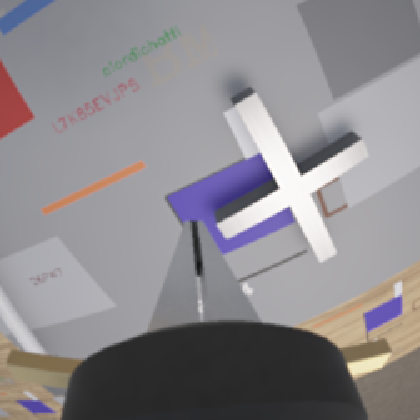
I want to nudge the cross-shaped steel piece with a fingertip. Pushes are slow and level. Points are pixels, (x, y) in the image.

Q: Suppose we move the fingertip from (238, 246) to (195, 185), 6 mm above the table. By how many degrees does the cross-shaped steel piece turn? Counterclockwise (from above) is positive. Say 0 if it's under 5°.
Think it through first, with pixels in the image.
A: In the image, it goes mostly up.
The center of mass is at (291, 185).
The push's line passes left of the center of mass.
Pushing up, left of the center of mass, turns it clockwise.
Answer: -31
